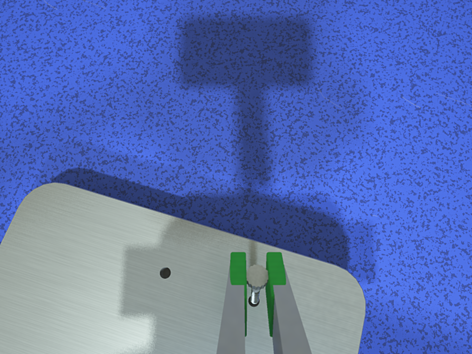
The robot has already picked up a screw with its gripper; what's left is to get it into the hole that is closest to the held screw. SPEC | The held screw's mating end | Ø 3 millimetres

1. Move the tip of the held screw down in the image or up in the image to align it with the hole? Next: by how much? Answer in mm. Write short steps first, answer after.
Tip at x=254, y=299, hole at x=253, y=300
Gap along the axis ≈ 8.8 mm
Pushed straight in, it lands at x=253, y=298
Its miss has a component of 2.4 px up in the image
Scale that way ≈ 2.73 px/mm
Offset = 2.4 / 2.73 = 0.9 mm
So: down, 0.9 mm

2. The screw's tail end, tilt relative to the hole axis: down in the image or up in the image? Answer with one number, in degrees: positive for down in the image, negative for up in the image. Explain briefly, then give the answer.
Tip at x=254, y=299
20 mm back along its center line: x=256, y=280
If it were straight, that would be at x=257, y=304
The difference has a component of 23.3 px up in the image
At about 3.35 px/mm, that's 23.3 / 3.35 = 7.0 mm
Its tail end leans asin(7.0 / 20) = 20° that way, so its tip points down in the image
So: -20

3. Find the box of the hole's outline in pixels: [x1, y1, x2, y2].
[248, 294, 259, 306]

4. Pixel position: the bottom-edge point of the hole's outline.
x=253, y=306

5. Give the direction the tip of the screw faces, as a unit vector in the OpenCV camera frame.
[0.00, 0.60, 0.80]

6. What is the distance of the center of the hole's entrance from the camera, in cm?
14.6 cm
